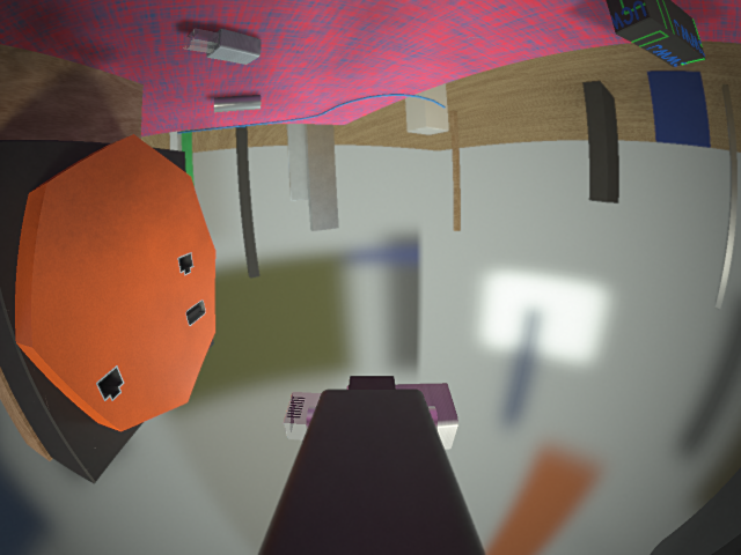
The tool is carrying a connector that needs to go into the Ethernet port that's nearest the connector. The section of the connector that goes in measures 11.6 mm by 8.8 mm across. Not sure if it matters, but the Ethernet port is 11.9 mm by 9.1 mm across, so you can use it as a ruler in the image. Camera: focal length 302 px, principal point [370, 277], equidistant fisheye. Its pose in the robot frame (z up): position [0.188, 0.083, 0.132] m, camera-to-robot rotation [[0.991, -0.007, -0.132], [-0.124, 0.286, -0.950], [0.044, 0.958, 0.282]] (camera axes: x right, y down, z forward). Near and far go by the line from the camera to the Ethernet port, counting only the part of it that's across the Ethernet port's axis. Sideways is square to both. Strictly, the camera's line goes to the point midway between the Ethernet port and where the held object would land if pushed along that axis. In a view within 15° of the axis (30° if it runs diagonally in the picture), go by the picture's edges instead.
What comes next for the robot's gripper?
Swing the connector's rear end 2.4° toward the camera, pivoting on its leading end. Roll it 5.0° clockwise, as seen from its rear end. Move the connector 2 mm up in the image and 3 mm away from the camera. Then slide it straight in.
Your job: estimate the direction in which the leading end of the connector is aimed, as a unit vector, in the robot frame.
[-0.99, 0.12, -0.05]
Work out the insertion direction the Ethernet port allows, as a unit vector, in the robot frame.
[-0.99, 0.11, 0.00]
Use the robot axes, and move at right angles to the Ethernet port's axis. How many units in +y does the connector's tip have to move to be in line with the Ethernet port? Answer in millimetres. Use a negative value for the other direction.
-3
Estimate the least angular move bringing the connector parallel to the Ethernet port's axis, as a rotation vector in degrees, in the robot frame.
[0, 3, 1]
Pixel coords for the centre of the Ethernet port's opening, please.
[110, 383]
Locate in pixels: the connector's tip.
[289, 414]
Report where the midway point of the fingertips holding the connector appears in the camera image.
[371, 408]
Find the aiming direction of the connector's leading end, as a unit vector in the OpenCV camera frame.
[-1.00, 0.00, 0.00]
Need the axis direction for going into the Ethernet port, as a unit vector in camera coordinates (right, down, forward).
[-1.00, 0.04, 0.03]
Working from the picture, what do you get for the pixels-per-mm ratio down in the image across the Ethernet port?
2.6
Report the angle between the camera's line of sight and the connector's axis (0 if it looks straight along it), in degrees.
75.3°
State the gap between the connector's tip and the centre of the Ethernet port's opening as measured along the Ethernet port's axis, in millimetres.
74 mm
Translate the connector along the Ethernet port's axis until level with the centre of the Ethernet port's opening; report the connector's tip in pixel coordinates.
[105, 386]
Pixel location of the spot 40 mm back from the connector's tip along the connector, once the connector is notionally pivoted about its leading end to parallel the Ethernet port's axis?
[443, 412]
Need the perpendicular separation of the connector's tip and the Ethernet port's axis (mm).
3 mm
